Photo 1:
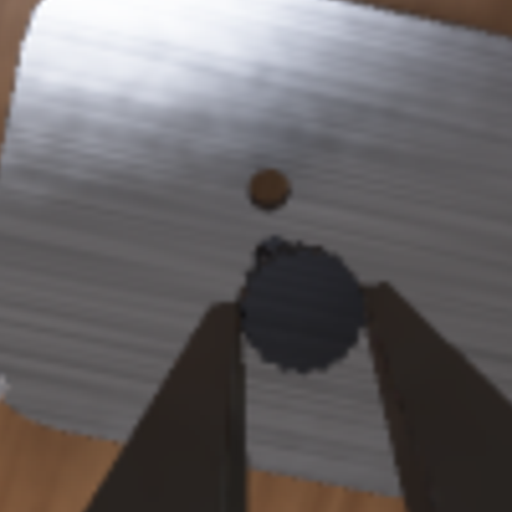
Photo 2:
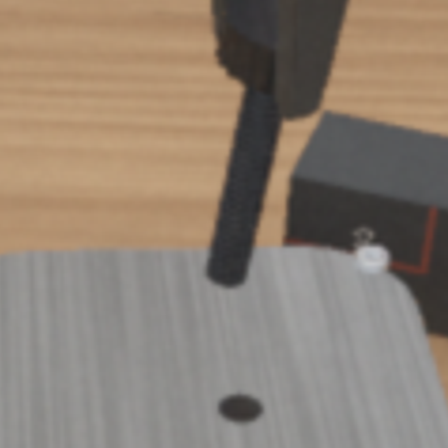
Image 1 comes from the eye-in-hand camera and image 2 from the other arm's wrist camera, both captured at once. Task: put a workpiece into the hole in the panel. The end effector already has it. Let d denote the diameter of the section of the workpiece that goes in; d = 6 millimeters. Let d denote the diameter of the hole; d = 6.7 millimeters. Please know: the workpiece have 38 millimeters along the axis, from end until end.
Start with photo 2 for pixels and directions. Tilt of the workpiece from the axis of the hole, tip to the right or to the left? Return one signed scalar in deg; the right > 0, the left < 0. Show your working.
Tip at [225, 275]
30 mm back along its center line: [269, 78]
If it were straight, that would be at [239, 71]
The difference has a component of 30.5 px to the right
At about 8.14 px/mm, that's 30.5 / 8.14 = 3.7 mm
Its rear end leans asin(3.7 / 30) = 7° that way, so its tip points to the left
Final answer: -7
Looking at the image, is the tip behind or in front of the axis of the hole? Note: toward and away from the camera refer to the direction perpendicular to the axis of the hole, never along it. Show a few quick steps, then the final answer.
Photo 2: tip at [225, 275], hole at [240, 408]
Photo 1: tip at [274, 257], hole at [269, 190]
Let g be the gap along the axis, d the offset away from photo 2's camera, and s the offset to the right in photo 2
s ≈ -3.4 mm
In photo 2 it looks 17.5 mm out along the axis: 0.78 g + 0.63 d + 0.01 s = 17.5
In photo 1 it looks 0.0 mm across the axis (right is positive): -0.9 d + 0.44 s = 0.0
Solving: g = 23.8 mm, d = -1.7 mm
Final answer: In front
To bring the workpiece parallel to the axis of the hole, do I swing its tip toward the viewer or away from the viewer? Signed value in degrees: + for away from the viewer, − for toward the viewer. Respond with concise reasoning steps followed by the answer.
If it were straight, the workpiece would be seen about 55° from end-on
It's seen about 54° from end-on
Its rear end leans 55 - 54 = 1° toward the viewer, so its tip points away from the viewer
Final answer: -1
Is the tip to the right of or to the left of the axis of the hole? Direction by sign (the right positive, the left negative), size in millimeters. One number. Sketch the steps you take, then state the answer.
Tip at [225, 275], hole at [240, 408]
Gap along the axis ≈ 23.9 mm
Pushed straight in, it lands at [216, 414]
Its miss has a component of 23.7 px to the left
Scale that way ≈ 6.92 px/mm
Offset = 23.7 / 6.92 = 3.4 mm
Final answer: -3.4
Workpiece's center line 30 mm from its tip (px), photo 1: [296, 299]
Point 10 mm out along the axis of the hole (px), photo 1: [270, 206]
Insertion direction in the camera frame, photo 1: [-0.04, -0.21, 0.98]
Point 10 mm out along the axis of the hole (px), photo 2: [244, 352]
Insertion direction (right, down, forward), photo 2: [-0.06, 0.72, 0.69]
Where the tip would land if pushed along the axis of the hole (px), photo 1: [271, 214]
